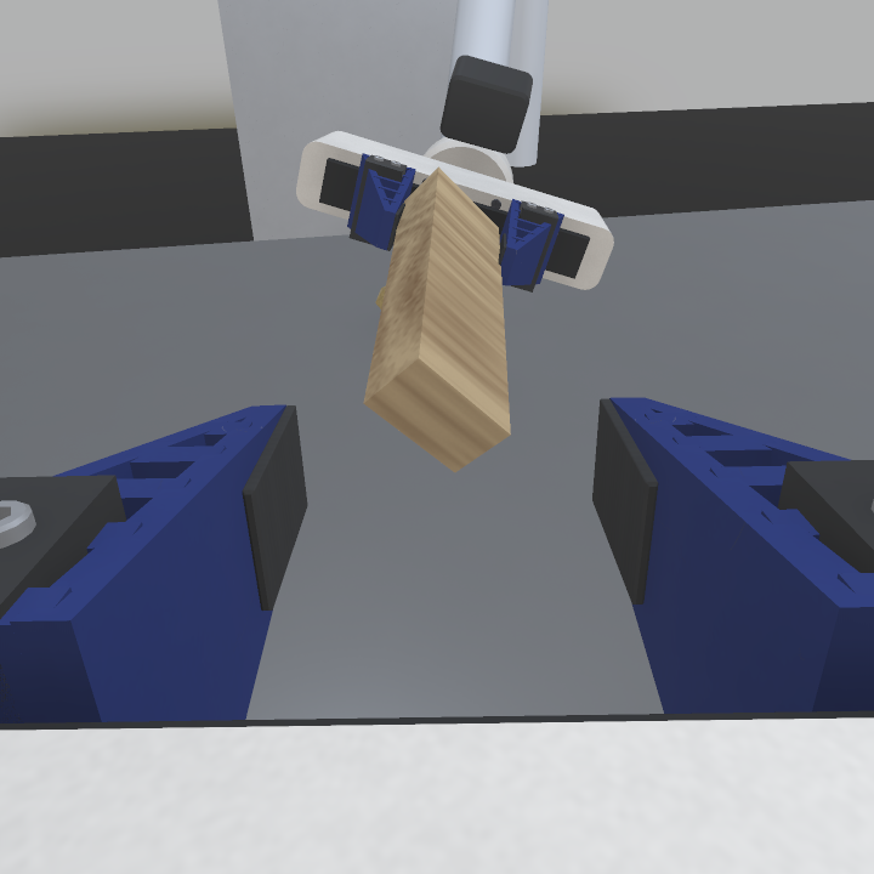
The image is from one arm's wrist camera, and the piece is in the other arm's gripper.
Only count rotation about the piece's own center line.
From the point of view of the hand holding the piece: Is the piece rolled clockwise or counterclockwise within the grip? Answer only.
Counterclockwise
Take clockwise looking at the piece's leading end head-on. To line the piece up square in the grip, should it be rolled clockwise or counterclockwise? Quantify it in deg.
Counterclockwise, 31°
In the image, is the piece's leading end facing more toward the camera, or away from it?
Toward
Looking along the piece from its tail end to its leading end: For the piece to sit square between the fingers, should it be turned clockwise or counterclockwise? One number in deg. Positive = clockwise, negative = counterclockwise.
31
